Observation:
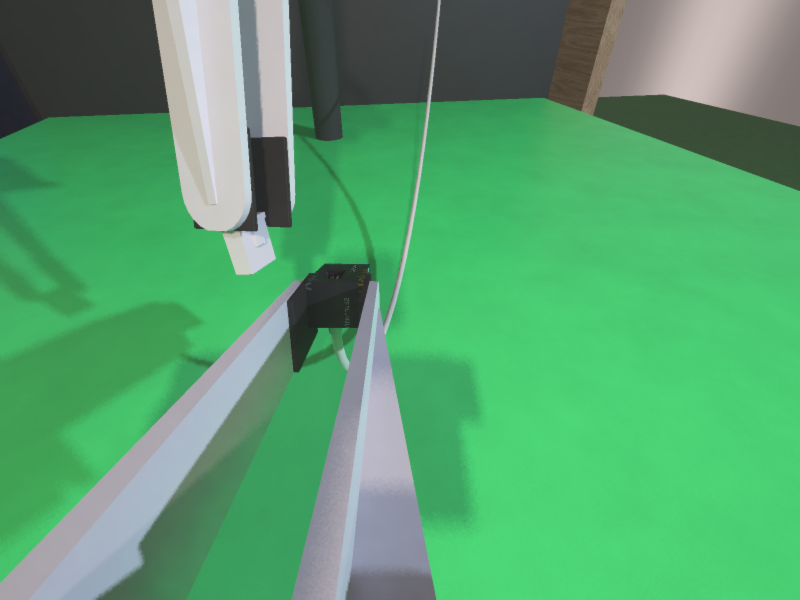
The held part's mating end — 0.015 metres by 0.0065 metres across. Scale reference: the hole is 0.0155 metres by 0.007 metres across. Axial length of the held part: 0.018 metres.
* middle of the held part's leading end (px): [257, 267]
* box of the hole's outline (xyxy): [319, 270, 346, 278]
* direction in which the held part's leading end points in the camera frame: [0.13, 0.90, 0.42]
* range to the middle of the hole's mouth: 13.5 cm
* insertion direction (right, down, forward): [-0.02, 0.96, 0.26]
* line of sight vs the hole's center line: 79°
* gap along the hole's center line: 2 mm
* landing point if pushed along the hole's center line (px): [257, 272]
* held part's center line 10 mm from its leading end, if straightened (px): [254, 238]
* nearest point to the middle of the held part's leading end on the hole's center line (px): [333, 268]
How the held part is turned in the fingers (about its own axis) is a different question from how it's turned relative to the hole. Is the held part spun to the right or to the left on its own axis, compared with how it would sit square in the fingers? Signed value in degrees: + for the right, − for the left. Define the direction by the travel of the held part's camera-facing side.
4
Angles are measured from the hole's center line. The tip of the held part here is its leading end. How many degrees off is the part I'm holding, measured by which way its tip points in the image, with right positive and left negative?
11°
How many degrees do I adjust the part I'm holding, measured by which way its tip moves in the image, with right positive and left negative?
-11°
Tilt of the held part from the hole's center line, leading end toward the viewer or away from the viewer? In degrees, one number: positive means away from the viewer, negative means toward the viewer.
7
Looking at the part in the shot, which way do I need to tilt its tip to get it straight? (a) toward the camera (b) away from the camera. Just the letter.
a
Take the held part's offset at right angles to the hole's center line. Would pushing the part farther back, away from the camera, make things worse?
Yes
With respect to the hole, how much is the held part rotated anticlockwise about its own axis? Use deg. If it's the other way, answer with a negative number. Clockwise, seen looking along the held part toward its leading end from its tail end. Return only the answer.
-14
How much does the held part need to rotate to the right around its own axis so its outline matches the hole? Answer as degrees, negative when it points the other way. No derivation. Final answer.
14
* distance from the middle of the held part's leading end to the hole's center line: 27 mm
